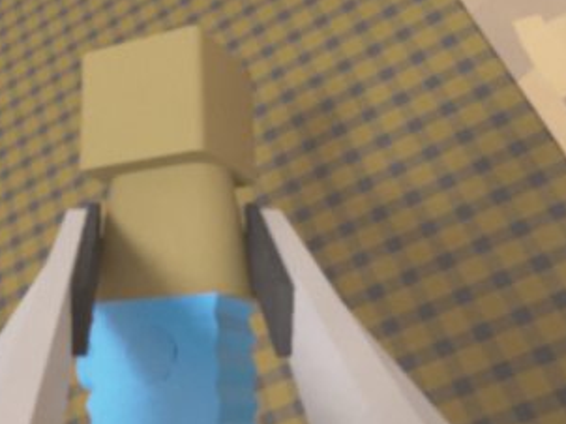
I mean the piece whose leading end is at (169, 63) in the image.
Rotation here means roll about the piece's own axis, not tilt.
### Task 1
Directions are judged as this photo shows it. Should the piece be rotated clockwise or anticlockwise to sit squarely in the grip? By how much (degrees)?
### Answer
30° clockwise
